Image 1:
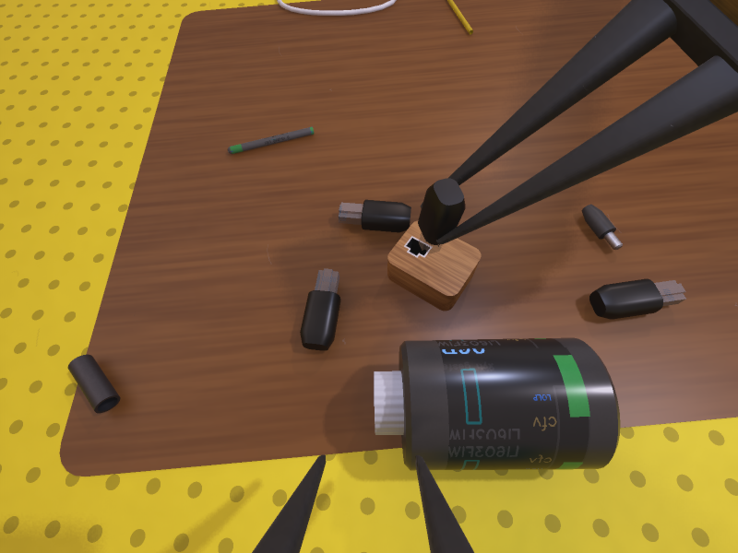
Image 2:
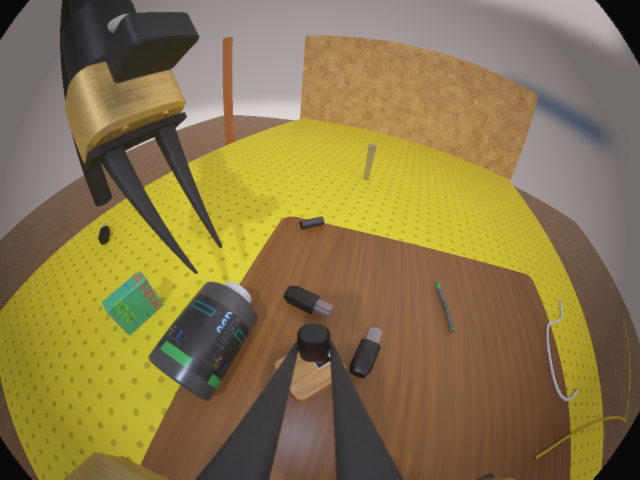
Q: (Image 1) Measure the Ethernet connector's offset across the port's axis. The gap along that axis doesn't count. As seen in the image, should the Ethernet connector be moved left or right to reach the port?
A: Left

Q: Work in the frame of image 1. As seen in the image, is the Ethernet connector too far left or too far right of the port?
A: Too far right

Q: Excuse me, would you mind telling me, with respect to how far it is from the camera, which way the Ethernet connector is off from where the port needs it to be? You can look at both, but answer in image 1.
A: Too near the camera

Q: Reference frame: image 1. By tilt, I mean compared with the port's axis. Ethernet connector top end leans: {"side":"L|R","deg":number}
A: {"side":"R","deg":5}

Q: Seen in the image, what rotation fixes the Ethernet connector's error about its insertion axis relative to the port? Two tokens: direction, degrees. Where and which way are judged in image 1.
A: anticlockwise 36

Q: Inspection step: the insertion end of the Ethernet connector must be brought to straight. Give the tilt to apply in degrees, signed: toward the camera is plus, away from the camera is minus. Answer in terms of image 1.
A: 3°

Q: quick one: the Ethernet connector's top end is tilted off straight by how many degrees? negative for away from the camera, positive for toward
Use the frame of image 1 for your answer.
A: +3°

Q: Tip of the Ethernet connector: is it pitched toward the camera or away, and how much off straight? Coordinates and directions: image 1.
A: Away, 3°
